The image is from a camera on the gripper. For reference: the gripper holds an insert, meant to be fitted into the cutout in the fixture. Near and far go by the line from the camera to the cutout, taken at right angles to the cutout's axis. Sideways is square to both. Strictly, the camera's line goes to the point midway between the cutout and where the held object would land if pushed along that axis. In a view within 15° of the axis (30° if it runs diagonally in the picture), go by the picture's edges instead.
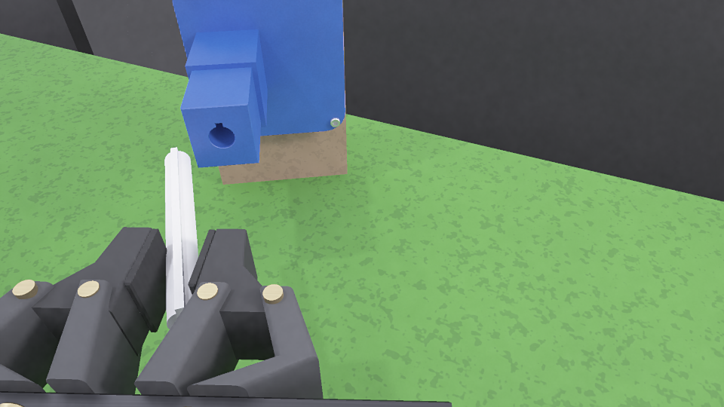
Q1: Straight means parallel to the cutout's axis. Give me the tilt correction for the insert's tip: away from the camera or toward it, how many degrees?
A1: Toward the camera, 4°

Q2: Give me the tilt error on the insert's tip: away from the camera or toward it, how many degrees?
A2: Away from the camera, 4°

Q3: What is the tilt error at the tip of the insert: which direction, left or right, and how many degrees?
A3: Left, 9°

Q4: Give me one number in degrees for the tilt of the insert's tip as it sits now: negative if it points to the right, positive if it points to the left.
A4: +9°

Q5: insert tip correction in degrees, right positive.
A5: 9

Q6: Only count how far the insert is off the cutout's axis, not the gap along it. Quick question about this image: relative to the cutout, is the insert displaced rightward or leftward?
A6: It's displaced leftward.

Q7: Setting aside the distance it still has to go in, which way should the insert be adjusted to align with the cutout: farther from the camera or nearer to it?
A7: Nearer
